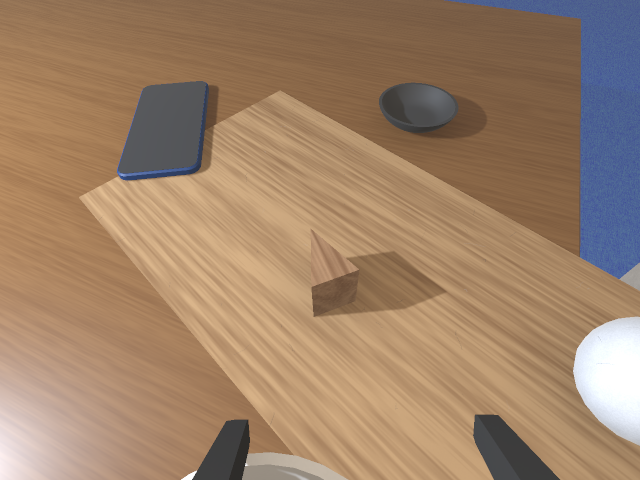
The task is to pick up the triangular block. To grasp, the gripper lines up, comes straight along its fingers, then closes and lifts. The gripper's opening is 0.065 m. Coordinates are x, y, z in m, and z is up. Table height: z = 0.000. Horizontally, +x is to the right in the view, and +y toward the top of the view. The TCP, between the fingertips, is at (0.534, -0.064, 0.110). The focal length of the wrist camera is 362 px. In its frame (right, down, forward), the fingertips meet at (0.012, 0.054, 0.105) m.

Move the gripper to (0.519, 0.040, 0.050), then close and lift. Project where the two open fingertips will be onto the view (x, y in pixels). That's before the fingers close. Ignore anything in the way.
(262, 256) and (371, 253)

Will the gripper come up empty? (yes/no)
yes

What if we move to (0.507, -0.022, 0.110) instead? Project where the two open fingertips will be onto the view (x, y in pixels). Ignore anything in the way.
(187, 300) and (367, 296)

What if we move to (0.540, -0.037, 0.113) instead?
(276, 336) and (475, 331)
